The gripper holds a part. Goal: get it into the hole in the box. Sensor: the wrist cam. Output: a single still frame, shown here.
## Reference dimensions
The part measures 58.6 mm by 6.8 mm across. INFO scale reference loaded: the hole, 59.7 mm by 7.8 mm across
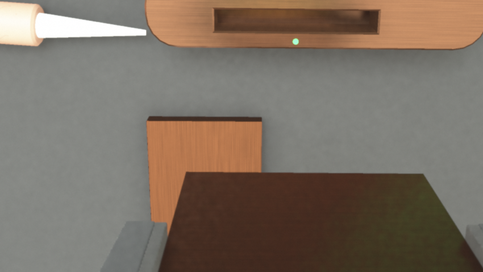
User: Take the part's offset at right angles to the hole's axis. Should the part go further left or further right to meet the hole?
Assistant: right
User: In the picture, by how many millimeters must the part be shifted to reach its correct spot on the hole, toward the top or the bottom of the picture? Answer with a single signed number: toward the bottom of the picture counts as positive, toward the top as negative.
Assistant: -27.2 mm
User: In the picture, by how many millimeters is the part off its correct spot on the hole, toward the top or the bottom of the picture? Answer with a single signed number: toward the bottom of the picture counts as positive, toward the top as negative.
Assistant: +27.2 mm
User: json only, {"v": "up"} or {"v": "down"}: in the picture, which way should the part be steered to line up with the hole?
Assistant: {"v": "up"}
